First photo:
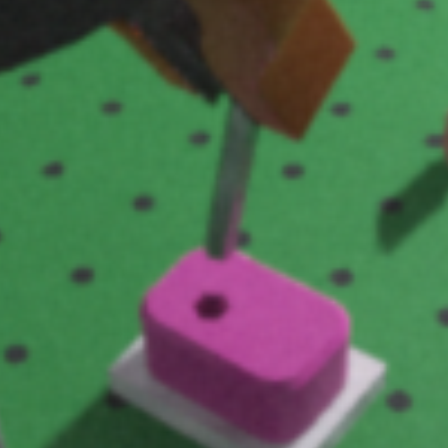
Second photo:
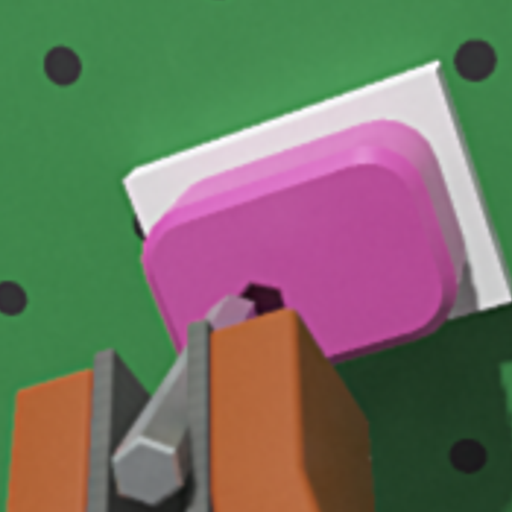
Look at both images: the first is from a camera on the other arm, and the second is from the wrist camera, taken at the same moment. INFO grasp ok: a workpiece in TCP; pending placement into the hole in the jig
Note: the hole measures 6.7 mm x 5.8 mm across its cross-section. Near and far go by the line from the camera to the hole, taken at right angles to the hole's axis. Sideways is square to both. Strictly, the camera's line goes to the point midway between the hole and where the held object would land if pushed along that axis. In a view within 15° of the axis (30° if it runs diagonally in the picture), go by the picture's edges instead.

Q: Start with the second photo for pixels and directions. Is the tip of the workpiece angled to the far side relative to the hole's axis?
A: yes
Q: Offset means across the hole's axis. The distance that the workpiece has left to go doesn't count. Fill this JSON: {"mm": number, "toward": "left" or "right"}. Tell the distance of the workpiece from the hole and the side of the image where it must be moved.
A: {"mm": 2.2, "toward": "right"}
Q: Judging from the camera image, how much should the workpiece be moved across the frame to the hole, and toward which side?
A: 2.2 mm toward the right
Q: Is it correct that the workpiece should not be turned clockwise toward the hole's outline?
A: Yes
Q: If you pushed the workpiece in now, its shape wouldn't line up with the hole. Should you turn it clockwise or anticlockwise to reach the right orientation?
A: Turn it anticlockwise.
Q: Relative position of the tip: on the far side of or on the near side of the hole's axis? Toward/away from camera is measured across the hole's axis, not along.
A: near side
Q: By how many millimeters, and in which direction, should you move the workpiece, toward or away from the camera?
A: 2.0 mm away from the camera
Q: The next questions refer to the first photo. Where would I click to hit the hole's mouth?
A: (210, 306)
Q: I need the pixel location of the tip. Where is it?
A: (218, 252)
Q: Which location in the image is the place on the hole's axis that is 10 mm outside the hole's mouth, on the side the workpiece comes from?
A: (207, 267)
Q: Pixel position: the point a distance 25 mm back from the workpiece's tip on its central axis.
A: (238, 144)
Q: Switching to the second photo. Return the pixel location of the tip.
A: (234, 317)
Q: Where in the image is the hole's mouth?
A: (261, 310)
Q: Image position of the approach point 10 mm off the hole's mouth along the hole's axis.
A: (245, 338)
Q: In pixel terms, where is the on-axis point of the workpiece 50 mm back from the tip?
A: (172, 427)
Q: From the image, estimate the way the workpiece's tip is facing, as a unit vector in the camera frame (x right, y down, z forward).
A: [0.13, -0.27, 0.95]
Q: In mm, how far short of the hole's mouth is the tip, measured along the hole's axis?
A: 11.4 mm
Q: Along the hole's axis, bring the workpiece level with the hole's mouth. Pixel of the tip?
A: (253, 287)
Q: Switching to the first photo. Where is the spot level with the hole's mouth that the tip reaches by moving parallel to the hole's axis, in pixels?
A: (221, 296)
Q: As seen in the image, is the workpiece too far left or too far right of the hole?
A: Too far right
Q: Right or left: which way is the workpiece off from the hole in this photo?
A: It's off to the right.
